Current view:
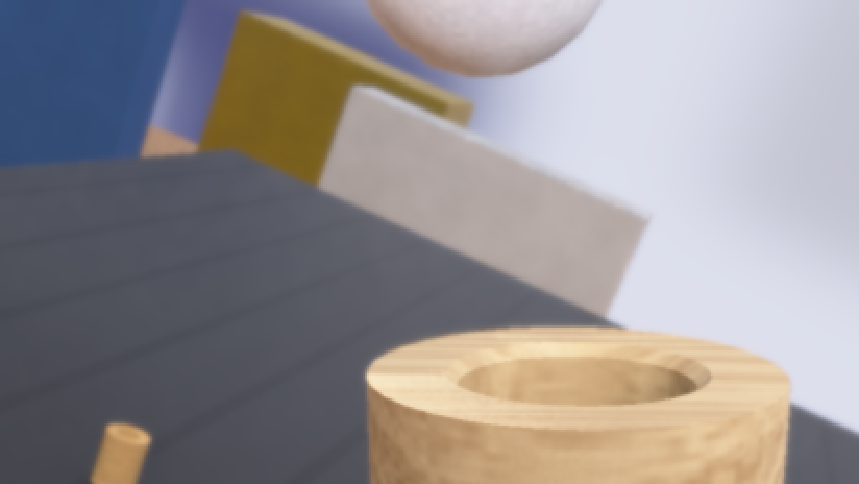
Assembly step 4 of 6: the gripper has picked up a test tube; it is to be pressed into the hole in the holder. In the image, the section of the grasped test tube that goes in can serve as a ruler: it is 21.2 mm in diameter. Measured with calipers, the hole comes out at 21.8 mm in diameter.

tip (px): (492, 74)
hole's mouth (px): (577, 371)
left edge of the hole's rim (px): (457, 369)
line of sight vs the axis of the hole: 76°
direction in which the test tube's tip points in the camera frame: [0.07, 0.97, 0.25]
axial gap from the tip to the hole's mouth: 25.5 mm
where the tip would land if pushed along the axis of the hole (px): (492, 387)
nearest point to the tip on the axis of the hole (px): (585, 73)
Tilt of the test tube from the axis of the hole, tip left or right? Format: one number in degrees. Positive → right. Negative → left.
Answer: 4
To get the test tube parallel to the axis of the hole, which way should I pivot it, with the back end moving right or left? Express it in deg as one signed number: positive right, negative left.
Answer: 4
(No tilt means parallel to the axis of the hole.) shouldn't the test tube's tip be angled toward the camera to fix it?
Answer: no
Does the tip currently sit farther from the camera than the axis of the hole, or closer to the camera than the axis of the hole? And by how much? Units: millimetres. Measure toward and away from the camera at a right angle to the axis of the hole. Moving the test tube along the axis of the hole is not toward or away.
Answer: closer, 6.3 mm
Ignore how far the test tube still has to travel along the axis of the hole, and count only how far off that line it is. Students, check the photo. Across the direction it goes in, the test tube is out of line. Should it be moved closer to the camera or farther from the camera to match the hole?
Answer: Farther
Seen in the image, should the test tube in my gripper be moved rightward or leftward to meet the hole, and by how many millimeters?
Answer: Rightward, 7.5 mm
